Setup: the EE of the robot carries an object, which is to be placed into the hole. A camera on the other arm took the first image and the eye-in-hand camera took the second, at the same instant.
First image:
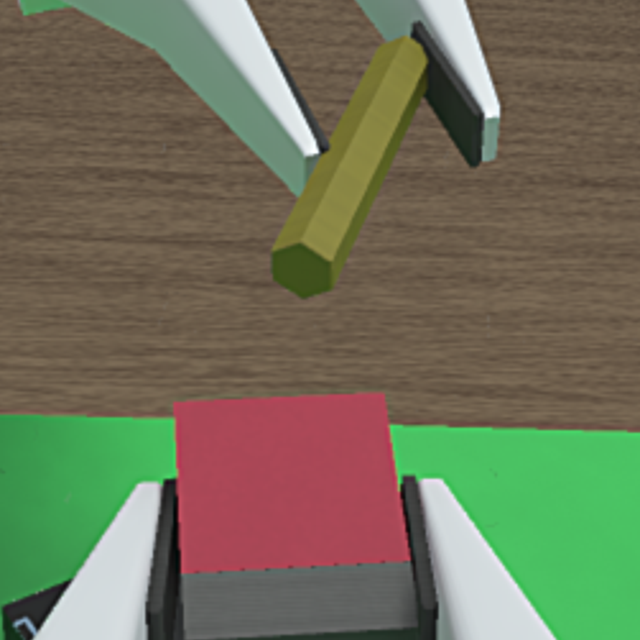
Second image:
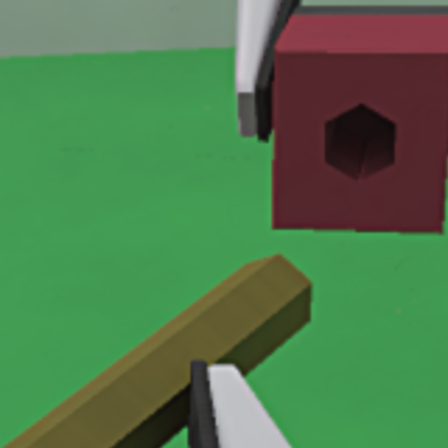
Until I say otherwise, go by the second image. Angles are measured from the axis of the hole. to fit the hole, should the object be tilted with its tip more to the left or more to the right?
left
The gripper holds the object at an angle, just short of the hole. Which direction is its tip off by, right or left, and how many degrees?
Right, 20 degrees
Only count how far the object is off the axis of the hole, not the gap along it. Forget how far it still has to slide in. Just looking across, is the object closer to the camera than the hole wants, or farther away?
farther away
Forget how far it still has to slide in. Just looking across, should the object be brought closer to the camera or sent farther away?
closer
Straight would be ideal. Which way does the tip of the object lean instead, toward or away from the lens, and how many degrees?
Toward the lens, 12°
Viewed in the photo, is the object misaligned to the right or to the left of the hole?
Left
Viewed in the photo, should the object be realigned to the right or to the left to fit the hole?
Right
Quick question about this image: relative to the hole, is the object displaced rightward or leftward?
It's displaced leftward.
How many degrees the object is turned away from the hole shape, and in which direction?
4° clockwise
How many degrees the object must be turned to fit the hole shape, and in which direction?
4° counterclockwise
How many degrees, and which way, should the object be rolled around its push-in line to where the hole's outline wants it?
4° counterclockwise.
